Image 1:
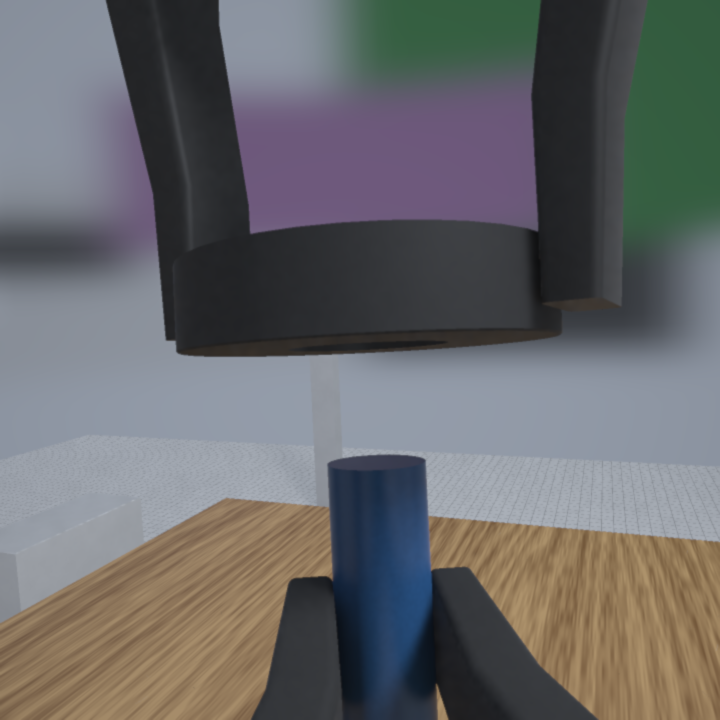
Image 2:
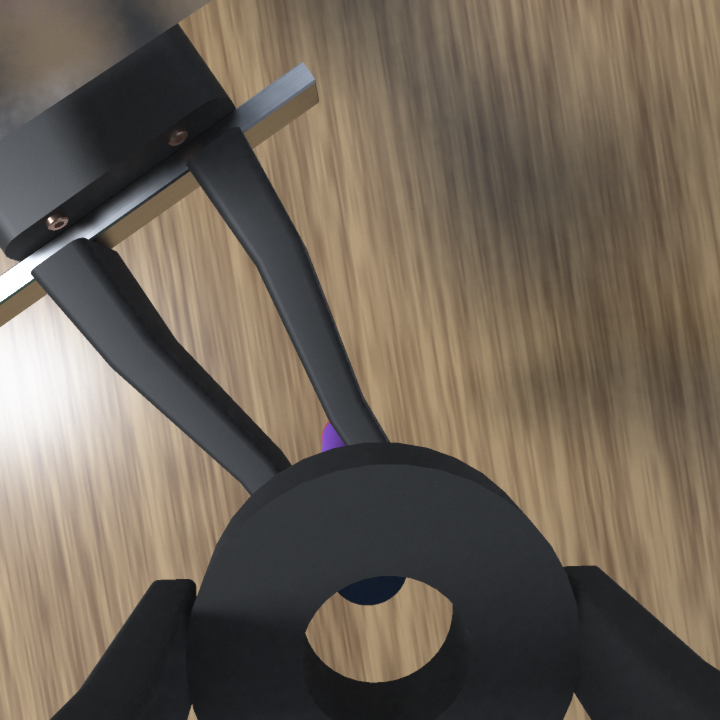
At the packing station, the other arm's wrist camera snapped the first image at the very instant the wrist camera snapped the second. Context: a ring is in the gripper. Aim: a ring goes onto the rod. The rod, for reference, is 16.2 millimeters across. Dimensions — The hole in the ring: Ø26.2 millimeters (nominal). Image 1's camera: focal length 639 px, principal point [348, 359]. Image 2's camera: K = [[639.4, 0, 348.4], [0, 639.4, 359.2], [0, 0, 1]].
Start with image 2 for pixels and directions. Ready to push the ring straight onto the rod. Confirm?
Yes. It's lined up and straight, so slide it straight on.

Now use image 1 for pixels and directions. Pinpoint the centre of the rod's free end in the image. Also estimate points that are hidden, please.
[376, 461]

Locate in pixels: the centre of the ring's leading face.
[367, 346]

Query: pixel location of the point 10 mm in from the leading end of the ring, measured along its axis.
[364, 285]

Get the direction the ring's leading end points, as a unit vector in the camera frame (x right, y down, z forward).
[0.05, 1.00, -0.03]

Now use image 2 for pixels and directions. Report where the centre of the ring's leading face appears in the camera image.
[377, 612]

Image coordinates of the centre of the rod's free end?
[368, 567]

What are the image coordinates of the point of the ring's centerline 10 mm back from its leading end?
[384, 644]

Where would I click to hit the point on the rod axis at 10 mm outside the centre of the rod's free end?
[372, 590]

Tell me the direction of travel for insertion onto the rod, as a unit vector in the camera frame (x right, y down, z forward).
[-0.04, -0.11, 0.99]

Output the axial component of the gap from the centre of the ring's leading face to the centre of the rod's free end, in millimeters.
19.0 mm

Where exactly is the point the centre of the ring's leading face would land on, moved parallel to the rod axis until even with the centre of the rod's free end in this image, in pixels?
[370, 565]

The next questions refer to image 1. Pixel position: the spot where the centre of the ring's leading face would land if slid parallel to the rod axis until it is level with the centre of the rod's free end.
[373, 462]
